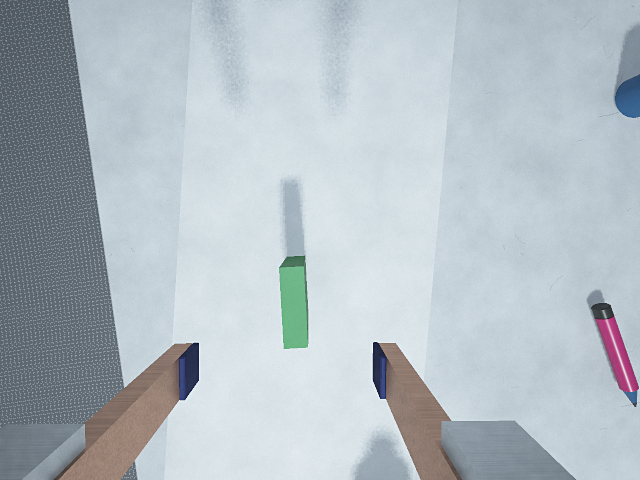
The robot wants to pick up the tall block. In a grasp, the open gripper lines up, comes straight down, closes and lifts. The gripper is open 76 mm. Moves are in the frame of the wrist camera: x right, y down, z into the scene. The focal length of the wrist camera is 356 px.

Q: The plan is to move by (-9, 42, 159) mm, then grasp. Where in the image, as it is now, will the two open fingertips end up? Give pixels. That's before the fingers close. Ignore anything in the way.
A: (249, 347) and (335, 347)

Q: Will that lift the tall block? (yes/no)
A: no
